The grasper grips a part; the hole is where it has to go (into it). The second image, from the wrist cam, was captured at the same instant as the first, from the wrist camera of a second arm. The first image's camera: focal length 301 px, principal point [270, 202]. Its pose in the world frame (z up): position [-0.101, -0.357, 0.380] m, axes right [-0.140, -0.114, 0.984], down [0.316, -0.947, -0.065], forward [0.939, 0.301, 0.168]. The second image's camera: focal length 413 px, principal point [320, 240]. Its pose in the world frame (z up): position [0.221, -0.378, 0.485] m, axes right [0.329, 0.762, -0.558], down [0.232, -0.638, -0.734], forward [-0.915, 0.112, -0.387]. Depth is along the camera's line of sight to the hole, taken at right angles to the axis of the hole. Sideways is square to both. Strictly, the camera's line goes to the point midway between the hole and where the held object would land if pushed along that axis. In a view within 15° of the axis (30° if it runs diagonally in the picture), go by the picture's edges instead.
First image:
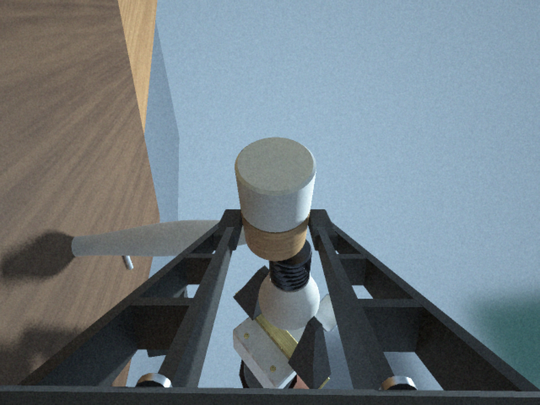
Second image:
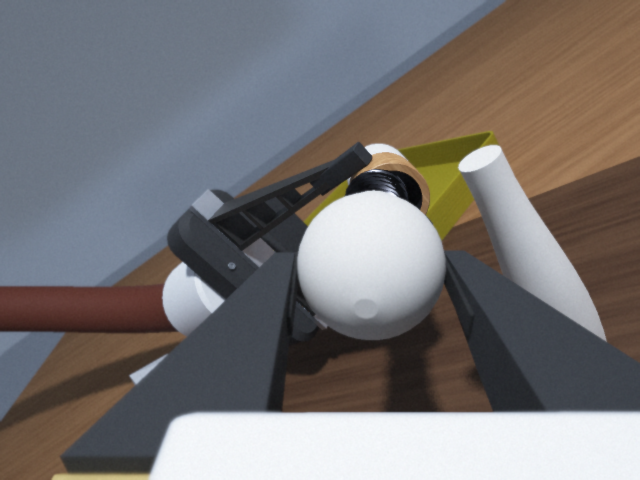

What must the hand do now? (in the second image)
Swing the part's back end 10° to the right and 2° toward the viewer, pivoting on its leading end. Move the part 5 mm to the right and 8 mm away from the viewer. Then push it straight in.
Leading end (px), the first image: [290, 248]
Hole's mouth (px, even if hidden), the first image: [275, 233]
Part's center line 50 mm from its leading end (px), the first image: [288, 294]
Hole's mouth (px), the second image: [391, 201]
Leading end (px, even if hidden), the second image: [376, 198]
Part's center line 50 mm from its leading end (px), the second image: [370, 259]
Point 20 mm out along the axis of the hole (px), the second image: [398, 215]
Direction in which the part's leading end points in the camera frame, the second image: [0.16, -0.46, 0.88]
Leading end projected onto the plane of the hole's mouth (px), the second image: [373, 191]
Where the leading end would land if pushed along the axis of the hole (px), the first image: [291, 237]
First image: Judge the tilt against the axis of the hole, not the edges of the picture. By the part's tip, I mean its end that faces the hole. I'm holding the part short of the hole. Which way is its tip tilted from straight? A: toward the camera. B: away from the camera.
B
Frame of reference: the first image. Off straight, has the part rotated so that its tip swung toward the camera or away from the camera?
Away from the camera
